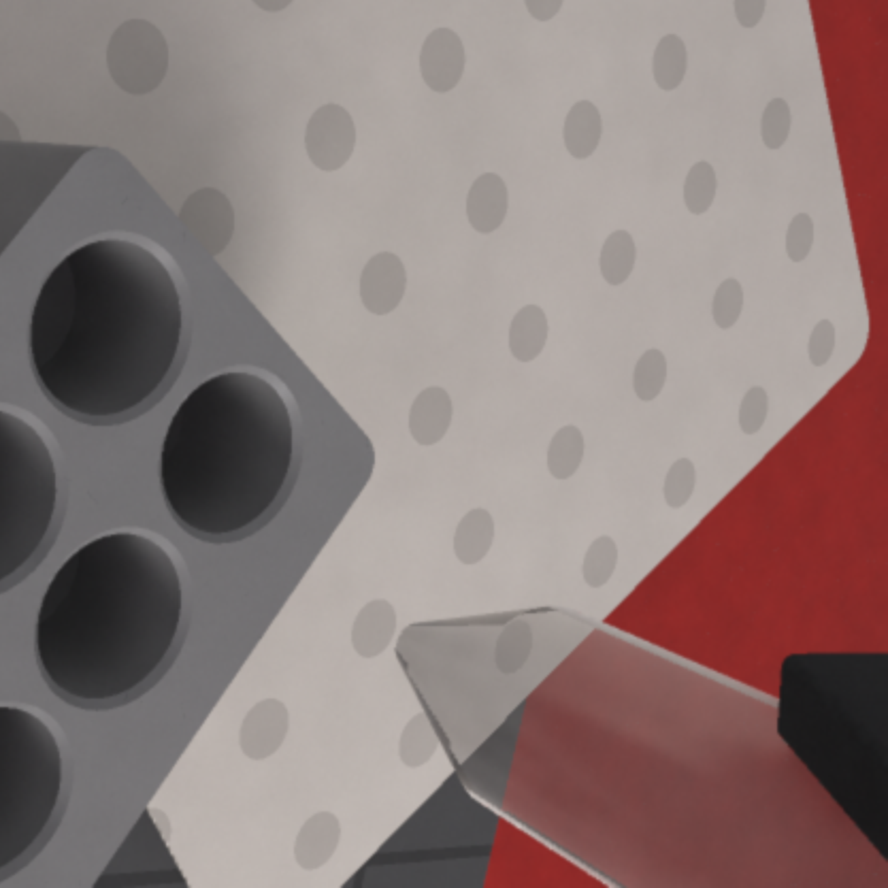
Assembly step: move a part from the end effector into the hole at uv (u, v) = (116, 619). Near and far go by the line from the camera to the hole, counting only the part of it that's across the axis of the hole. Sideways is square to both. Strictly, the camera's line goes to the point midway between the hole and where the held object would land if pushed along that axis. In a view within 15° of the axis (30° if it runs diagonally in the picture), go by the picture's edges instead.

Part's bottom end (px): (414, 645)
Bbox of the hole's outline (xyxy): [42, 535, 185, 701]
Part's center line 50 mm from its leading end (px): (689, 792)
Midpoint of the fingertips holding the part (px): (826, 861)
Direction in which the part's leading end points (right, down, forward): [-0.49, -0.16, 0.86]
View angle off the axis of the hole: 38.2 degrees
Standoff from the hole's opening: 65.1 mm
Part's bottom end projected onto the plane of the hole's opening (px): (157, 530)
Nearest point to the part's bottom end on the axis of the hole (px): (366, 757)
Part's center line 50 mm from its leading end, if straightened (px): (722, 782)
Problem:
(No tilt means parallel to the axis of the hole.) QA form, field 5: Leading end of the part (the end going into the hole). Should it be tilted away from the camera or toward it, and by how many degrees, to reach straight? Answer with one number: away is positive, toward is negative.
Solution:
-5.7°
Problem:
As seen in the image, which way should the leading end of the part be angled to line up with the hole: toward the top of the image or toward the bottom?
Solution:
bottom
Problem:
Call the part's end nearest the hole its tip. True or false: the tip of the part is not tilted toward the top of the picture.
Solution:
False
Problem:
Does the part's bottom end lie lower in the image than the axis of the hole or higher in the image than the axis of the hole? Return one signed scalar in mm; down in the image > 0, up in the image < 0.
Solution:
-17.1
